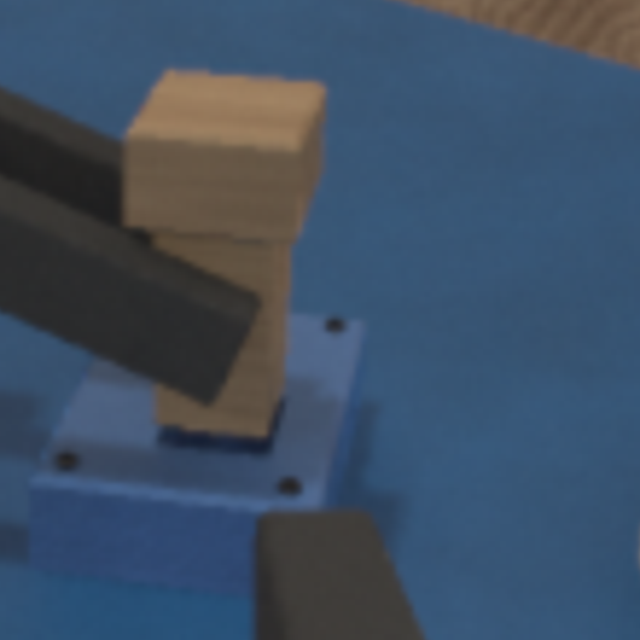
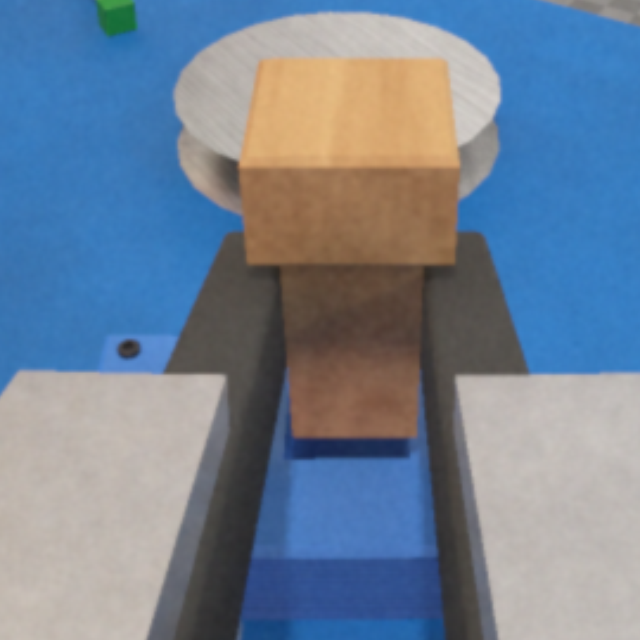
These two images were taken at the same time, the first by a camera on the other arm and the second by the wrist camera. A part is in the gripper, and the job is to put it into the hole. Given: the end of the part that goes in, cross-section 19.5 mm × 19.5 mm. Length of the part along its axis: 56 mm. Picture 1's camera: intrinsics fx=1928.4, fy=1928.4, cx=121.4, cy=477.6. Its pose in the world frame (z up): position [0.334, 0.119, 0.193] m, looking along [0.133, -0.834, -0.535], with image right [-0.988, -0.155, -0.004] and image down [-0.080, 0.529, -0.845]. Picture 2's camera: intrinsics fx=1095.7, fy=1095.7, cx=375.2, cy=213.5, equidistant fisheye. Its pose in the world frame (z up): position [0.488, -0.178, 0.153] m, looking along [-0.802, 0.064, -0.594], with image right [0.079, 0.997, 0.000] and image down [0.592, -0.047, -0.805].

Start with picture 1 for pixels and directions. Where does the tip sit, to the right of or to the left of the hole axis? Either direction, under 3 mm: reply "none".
none

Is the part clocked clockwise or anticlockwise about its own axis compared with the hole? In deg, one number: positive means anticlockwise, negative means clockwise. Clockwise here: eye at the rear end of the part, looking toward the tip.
-0.8

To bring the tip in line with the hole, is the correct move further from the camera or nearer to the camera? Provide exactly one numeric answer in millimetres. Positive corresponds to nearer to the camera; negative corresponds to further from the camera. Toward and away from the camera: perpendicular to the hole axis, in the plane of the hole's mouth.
-1.5

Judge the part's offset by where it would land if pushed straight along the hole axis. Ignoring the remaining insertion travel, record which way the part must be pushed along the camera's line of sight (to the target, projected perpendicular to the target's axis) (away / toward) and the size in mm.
Away, 1.5 mm
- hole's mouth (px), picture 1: (221, 421)
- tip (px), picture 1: (220, 407)
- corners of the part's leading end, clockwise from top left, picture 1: (182, 378), (277, 389), (260, 438), (162, 426)
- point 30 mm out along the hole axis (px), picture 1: (226, 268)
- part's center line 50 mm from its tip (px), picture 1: (227, 139)
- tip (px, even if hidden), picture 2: (355, 397)
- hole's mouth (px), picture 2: (346, 413)
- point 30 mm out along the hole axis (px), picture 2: (343, 274)
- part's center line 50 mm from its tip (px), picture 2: (351, 140)
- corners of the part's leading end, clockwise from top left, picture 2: (306, 361), (406, 361), (409, 436), (301, 436)
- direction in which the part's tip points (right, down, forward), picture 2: [0.00, 0.80, 0.59]
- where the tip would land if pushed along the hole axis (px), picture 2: (356, 413)
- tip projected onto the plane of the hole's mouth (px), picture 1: (220, 425)

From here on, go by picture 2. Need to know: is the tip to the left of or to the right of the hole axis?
right

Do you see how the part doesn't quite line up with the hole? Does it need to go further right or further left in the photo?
It needs to go further left.
